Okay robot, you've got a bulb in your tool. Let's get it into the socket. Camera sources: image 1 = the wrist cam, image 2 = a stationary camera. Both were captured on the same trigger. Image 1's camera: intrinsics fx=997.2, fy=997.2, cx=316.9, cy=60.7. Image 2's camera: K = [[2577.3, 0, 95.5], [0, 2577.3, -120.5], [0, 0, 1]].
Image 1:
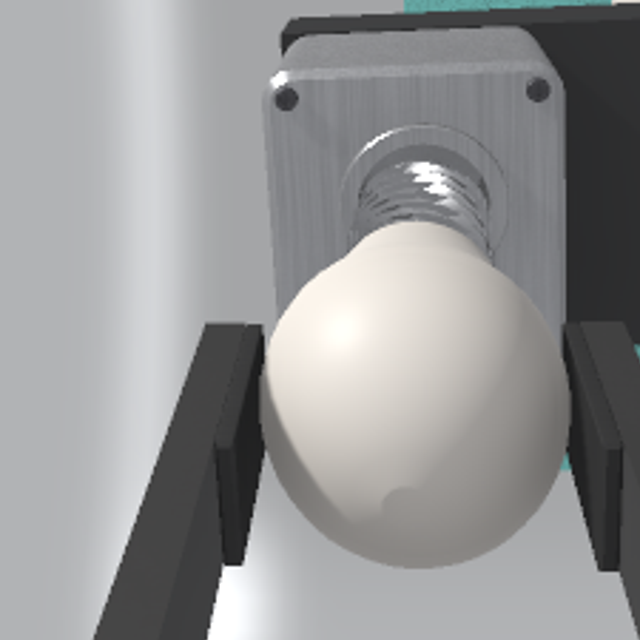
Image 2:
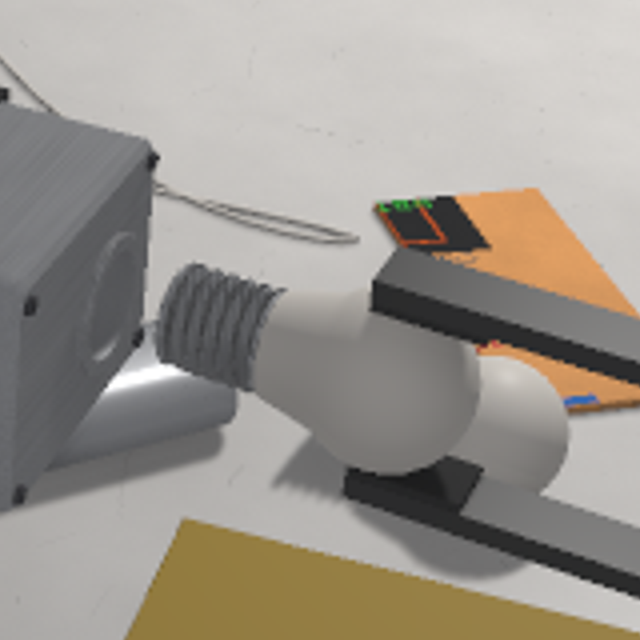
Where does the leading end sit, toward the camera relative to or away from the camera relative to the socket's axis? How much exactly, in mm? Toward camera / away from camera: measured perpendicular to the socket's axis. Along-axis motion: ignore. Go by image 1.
3.2 mm toward
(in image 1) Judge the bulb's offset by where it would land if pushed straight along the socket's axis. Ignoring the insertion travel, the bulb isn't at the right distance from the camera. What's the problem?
It's too close to the camera.
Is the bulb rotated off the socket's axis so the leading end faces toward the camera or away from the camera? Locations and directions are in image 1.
Toward
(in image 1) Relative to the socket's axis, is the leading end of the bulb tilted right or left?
Right
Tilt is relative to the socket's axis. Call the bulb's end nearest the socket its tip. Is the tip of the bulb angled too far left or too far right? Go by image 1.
Too far right
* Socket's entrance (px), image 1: (423, 207)
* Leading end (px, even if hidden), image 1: (421, 220)
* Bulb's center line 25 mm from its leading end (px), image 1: (418, 289)
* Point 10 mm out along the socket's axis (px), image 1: (424, 226)
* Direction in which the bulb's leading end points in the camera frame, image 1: [0.12, -0.31, 0.94]
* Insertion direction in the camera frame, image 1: [0.09, -0.21, 0.97]
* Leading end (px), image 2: (177, 313)
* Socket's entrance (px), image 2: (113, 305)
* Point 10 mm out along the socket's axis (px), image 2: (152, 316)
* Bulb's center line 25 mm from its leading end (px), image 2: (273, 343)
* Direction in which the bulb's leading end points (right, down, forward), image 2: [-0.88, -0.20, 0.44]
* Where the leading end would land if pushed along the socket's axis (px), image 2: (118, 296)
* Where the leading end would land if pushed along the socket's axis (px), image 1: (420, 192)
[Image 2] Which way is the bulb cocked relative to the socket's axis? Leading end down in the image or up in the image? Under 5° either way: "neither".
neither
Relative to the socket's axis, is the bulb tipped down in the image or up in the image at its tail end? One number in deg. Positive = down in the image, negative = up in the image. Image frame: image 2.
1.3
